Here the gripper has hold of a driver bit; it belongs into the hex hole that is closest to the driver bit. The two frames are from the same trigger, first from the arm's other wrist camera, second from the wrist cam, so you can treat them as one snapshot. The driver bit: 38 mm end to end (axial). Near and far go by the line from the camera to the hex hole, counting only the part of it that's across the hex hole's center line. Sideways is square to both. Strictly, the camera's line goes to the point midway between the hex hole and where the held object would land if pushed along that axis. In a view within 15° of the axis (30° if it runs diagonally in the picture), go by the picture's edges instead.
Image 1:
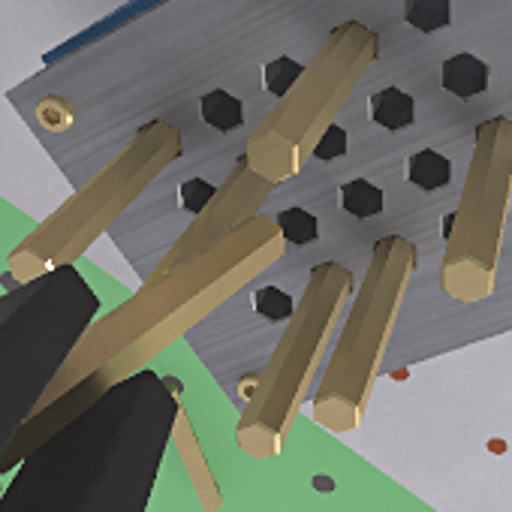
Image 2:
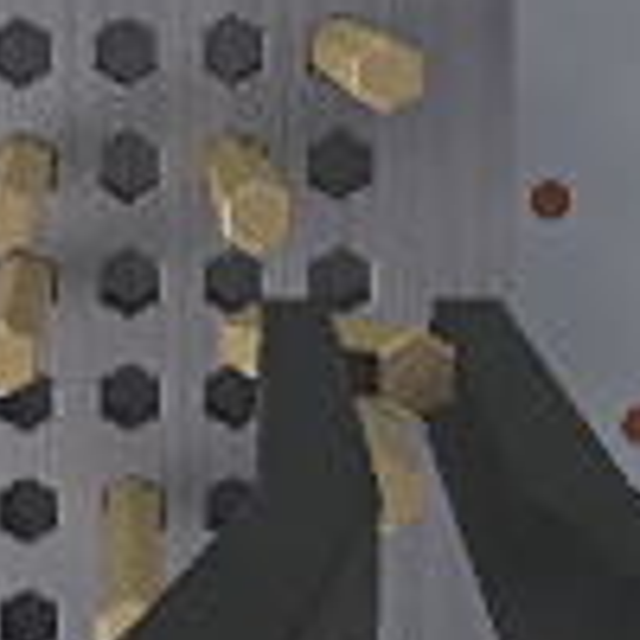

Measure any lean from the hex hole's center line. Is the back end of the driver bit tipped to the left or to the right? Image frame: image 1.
left

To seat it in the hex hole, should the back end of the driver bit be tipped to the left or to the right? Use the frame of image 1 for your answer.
right
